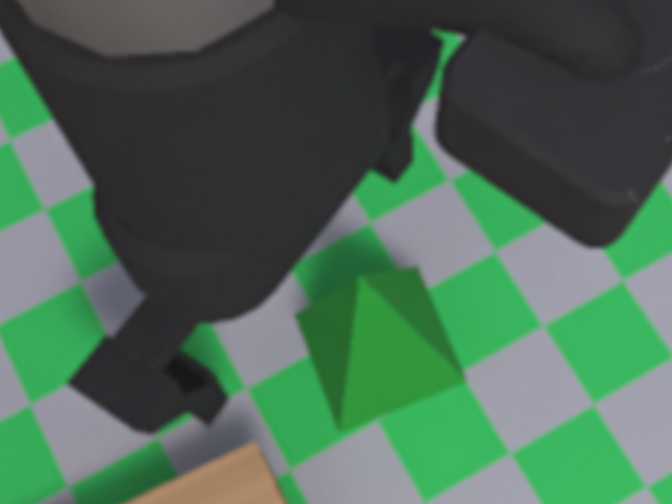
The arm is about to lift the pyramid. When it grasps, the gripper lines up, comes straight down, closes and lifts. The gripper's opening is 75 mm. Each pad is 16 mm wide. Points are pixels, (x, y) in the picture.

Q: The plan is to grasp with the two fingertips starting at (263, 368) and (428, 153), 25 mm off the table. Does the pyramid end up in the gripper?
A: No
